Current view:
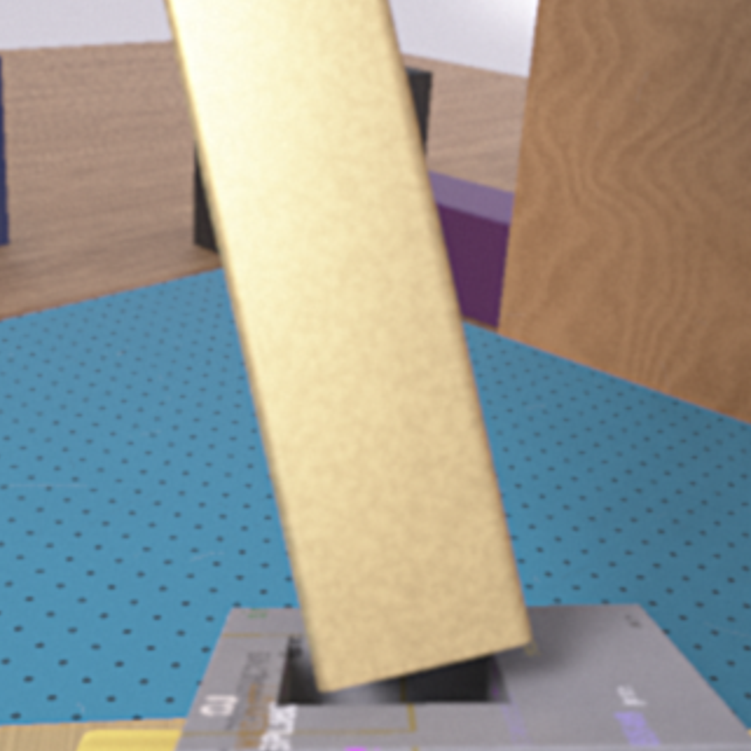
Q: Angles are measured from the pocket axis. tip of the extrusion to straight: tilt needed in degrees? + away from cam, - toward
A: +3°
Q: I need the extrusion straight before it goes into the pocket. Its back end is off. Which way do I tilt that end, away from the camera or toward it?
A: Toward the camera.
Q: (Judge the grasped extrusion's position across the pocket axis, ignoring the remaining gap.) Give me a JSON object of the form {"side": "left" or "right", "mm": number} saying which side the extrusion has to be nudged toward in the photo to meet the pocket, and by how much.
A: {"side": "left", "mm": 3}
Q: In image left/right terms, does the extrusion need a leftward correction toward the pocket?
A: Yes
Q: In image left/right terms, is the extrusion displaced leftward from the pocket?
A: No
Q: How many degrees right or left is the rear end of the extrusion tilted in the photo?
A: 13° left.
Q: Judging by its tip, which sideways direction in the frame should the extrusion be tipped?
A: Left
